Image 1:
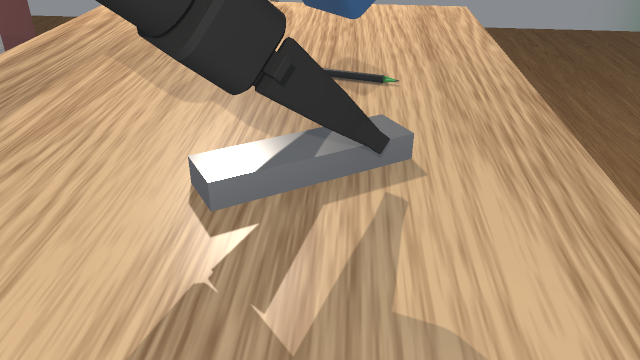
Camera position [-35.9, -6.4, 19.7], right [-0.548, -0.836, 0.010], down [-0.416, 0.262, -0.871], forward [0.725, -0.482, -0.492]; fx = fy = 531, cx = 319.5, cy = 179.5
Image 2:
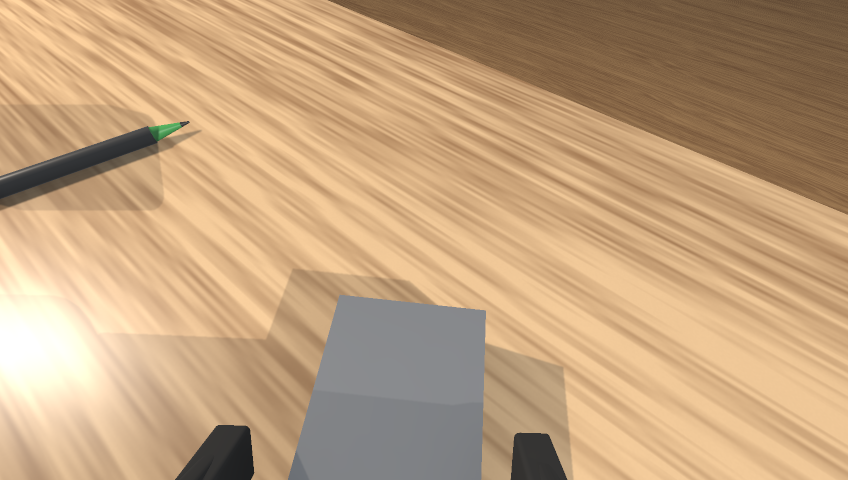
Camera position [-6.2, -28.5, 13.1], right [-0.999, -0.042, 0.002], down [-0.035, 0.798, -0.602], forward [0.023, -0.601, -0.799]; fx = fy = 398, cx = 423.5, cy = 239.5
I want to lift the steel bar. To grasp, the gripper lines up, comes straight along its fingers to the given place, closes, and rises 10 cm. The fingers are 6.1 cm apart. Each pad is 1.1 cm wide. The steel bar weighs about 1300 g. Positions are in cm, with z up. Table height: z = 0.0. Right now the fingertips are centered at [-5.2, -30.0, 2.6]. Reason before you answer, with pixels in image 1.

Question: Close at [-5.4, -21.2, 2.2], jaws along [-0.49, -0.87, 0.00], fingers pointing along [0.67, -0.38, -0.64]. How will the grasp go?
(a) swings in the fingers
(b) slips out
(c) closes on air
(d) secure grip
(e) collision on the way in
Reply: Open fingertips: [212, 162] and [298, 160]
Their height above the table: 2.2 cm
Way in: a finger hits the steel bar at [209, 169].
Answer: e
